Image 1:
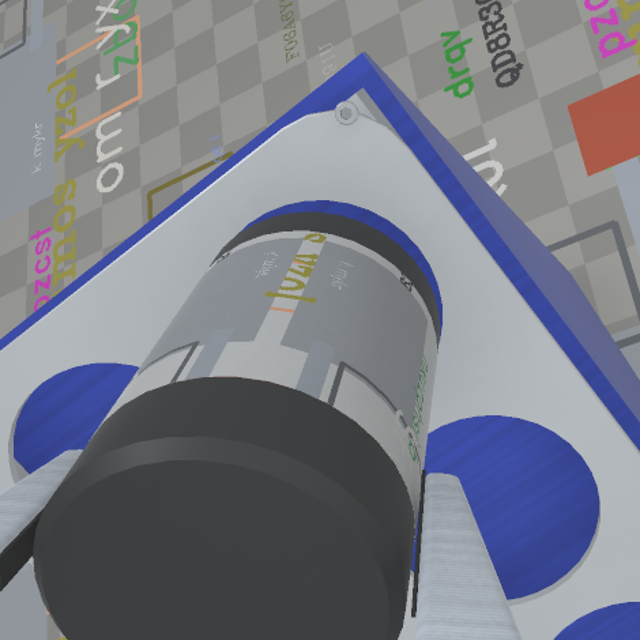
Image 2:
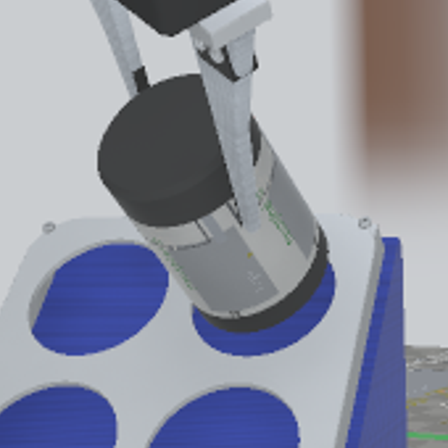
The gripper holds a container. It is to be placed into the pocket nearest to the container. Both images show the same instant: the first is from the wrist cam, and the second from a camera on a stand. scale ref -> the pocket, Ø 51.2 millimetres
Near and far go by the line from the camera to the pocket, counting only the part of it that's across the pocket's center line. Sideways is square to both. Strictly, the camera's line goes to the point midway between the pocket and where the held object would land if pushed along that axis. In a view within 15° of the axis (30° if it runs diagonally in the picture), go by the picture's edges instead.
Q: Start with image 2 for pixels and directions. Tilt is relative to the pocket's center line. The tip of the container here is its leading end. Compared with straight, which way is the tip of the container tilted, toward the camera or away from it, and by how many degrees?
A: Away from the camera, 2°
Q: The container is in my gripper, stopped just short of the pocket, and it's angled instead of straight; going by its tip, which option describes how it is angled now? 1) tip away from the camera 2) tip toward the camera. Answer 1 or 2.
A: 1
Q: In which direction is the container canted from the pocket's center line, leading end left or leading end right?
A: Right
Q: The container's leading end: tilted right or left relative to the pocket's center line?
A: Right
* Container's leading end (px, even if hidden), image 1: (321, 319)
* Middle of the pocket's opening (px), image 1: (325, 315)
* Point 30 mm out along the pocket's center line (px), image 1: (301, 367)
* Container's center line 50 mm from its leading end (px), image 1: (265, 468)
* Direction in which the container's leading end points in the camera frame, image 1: [0.04, -0.45, 0.89]
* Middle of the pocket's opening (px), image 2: (263, 294)
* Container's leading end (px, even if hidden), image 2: (263, 272)
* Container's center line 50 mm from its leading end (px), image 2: (204, 185)
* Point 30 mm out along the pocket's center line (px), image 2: (241, 236)
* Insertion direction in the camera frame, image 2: [0.18, 0.79, 0.59]
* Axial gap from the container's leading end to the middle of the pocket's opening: 10.0 mm
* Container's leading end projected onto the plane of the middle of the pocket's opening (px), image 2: (269, 290)
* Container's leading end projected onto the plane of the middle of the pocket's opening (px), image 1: (328, 305)
